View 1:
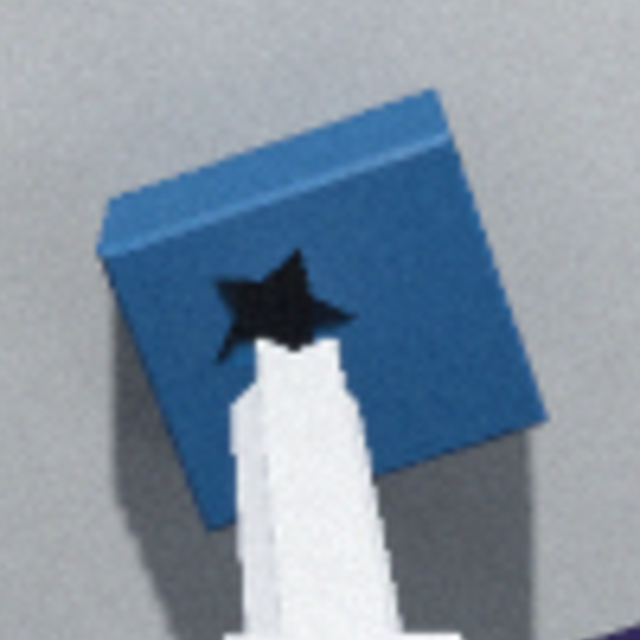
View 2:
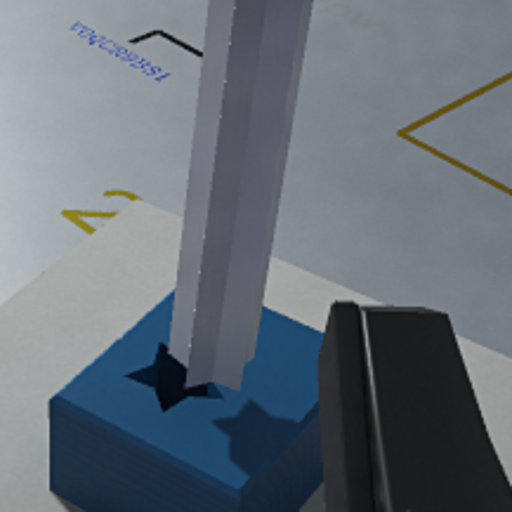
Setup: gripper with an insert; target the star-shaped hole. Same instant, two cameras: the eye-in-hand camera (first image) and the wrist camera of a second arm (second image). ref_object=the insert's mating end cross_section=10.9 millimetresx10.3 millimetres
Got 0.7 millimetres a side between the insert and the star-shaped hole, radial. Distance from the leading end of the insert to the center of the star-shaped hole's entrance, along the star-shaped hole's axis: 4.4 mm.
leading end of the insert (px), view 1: [294, 385]
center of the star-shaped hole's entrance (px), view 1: [276, 320]
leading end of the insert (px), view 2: [211, 366]
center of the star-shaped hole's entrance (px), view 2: [178, 376]
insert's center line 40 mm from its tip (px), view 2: [250, 90]
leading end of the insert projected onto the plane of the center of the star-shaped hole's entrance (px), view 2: [209, 391]
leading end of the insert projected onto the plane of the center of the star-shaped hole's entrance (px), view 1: [293, 368]
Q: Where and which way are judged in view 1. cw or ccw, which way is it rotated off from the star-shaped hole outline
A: cw
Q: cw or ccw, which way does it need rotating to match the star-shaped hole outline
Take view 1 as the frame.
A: ccw
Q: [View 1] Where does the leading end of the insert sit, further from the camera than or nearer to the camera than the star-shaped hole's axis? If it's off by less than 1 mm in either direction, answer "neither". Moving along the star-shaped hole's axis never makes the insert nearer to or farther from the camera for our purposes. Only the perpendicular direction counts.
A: further
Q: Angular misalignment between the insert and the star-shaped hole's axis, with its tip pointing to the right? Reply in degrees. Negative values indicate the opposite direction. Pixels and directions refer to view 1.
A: -2
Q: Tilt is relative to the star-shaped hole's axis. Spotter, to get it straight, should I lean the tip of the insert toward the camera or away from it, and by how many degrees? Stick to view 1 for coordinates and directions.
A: Away from the camera, 2°
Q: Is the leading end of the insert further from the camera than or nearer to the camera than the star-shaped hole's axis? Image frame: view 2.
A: nearer
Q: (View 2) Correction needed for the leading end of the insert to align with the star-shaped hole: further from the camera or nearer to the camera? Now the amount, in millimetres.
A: further, 2.4 mm
